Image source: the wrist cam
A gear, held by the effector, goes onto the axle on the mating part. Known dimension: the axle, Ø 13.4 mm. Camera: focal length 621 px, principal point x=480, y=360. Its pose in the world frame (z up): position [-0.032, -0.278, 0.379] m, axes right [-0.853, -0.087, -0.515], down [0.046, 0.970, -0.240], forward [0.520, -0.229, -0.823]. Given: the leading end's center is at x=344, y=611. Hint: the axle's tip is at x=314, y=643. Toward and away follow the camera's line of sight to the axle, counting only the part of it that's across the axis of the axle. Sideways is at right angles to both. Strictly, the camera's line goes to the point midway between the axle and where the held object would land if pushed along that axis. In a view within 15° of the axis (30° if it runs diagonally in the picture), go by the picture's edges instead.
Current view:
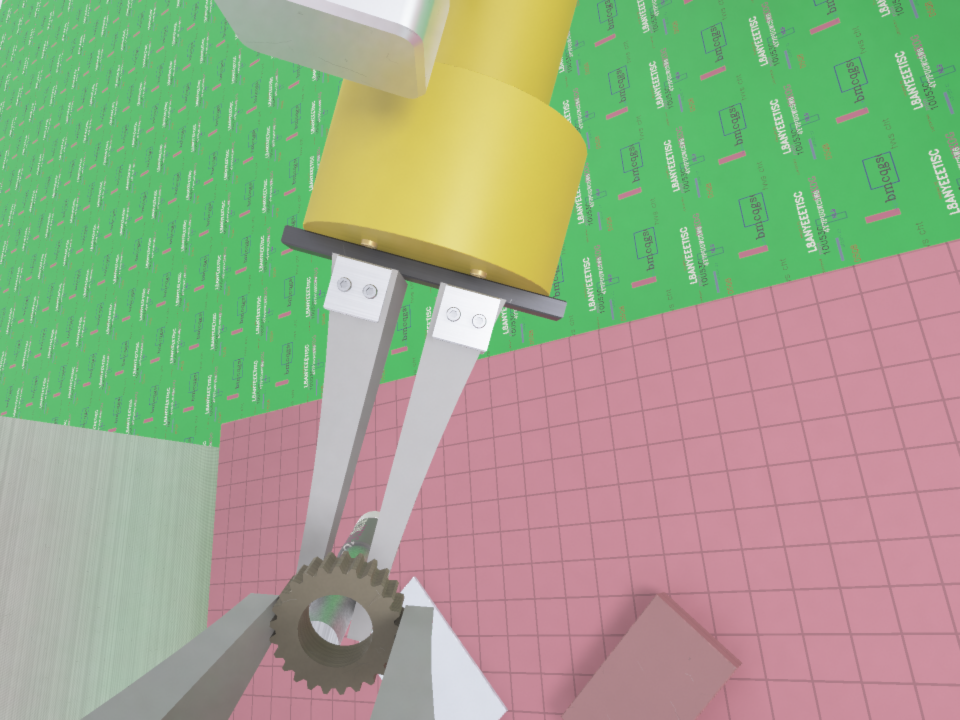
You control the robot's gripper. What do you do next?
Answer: Move the gear 3.1 mm left and 23.1 mm away from the camera. Then slide it straight on.
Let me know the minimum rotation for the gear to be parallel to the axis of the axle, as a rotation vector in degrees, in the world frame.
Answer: [1, 0, 1]
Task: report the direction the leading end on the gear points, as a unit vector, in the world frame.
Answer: [0.52, -0.30, -0.80]
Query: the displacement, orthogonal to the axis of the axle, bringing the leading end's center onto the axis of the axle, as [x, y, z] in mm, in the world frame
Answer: [12.5, 19.6, 1.5]
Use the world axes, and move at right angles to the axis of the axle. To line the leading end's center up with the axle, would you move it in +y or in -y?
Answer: +y
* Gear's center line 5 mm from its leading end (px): x=339, y=621
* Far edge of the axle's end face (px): x=304, y=664
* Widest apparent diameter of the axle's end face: 47 px
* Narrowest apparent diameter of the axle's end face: 46 px
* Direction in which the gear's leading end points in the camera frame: [0.00, -0.07, 1.00]
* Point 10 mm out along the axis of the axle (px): x=304, y=662
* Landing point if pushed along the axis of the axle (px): x=360, y=576
